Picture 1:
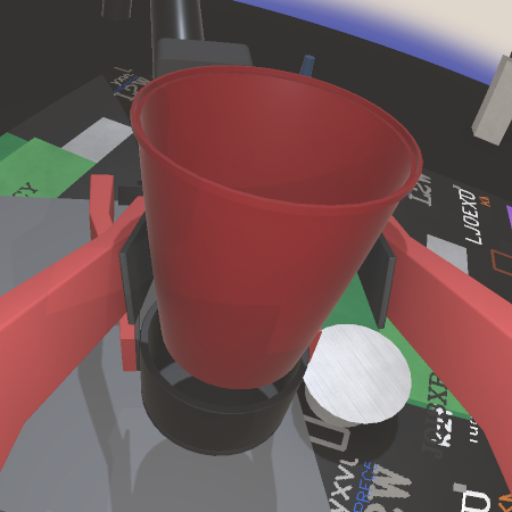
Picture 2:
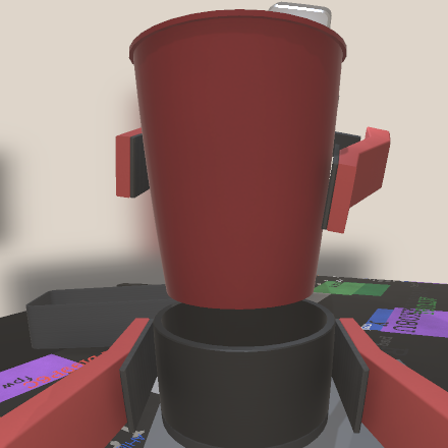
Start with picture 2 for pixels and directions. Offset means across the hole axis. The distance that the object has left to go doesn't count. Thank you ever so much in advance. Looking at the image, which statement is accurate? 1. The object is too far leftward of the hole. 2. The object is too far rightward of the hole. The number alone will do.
1
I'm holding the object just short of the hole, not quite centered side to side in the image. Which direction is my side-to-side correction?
Rightward.
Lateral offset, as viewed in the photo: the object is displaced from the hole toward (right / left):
Left
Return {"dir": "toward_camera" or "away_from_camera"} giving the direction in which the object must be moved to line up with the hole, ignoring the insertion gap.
{"dir": "toward_camera"}
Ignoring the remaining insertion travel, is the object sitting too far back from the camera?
Yes.
